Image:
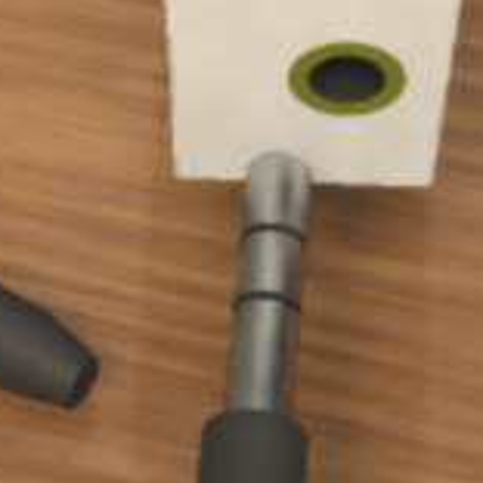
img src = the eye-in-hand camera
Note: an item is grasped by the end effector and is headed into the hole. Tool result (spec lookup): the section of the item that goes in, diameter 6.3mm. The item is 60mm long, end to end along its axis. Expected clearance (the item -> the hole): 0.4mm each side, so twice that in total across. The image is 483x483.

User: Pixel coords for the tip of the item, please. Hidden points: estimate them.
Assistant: (279,165)
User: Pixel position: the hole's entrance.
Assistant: (346,79)
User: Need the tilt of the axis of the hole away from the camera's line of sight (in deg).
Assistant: 53.4°
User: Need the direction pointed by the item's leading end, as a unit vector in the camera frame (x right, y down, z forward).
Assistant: [0.08, -0.91, 0.40]
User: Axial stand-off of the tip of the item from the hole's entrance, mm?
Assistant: 1.3 mm
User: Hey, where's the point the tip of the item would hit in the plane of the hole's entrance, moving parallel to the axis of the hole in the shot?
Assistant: (280,153)
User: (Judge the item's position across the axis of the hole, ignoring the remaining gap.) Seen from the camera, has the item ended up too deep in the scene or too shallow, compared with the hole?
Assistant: Too deep
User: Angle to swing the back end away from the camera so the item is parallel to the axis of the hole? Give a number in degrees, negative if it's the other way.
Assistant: 4.0
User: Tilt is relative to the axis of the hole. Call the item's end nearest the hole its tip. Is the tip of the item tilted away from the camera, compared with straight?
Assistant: Yes
